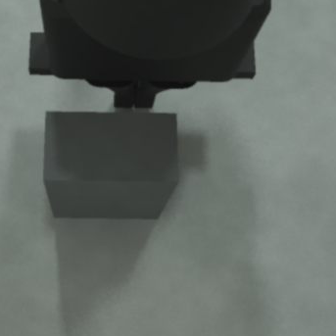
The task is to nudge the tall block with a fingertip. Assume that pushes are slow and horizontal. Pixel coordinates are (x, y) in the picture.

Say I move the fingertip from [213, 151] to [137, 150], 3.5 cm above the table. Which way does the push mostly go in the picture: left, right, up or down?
left

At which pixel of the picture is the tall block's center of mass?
[108, 171]

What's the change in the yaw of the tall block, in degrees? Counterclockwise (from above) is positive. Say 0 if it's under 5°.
19
